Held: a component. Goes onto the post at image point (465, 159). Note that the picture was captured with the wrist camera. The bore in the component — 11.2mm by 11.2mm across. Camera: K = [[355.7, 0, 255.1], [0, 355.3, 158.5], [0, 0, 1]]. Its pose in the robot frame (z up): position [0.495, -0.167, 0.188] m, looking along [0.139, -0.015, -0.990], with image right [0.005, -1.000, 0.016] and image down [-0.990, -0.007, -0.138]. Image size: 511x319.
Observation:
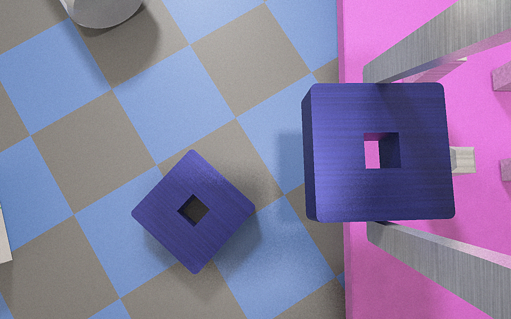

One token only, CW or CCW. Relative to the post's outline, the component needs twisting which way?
CW
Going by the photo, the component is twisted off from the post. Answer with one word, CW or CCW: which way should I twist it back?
CW
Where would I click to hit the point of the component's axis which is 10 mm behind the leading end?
(374, 152)
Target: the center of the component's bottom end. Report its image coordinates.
(363, 156)
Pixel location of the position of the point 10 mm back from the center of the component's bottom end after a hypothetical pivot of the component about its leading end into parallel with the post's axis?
(373, 152)
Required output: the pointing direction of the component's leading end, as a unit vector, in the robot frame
[0.02, 0.04, -1.00]
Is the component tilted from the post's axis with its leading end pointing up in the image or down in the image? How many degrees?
2 degrees up
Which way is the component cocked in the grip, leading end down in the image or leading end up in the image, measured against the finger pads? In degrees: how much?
7 degrees down
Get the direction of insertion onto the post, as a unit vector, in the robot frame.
[0.00, 0.00, -1.00]
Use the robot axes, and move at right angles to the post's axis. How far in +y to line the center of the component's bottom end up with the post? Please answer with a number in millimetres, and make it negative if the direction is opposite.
-43
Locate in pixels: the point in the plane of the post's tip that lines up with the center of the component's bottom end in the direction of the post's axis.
(354, 160)
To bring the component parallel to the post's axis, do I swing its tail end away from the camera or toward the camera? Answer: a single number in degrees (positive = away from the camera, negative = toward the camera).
-2
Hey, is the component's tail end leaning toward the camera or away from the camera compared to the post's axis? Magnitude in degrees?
2 degrees away
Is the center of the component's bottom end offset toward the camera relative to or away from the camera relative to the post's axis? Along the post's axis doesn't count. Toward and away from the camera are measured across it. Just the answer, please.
toward
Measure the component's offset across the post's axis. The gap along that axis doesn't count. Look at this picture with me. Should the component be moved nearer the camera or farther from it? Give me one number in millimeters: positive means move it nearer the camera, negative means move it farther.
-41 mm
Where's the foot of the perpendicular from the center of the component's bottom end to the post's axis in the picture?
(483, 154)
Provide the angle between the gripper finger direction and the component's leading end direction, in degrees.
11
